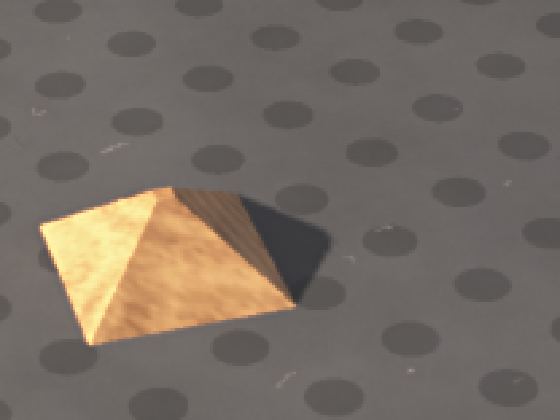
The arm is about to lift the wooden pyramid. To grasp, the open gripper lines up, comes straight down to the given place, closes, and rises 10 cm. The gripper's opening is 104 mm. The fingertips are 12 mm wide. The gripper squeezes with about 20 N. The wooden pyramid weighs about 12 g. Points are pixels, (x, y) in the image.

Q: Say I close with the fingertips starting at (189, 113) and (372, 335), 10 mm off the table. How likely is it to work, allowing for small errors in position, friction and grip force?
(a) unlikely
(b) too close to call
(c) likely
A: a
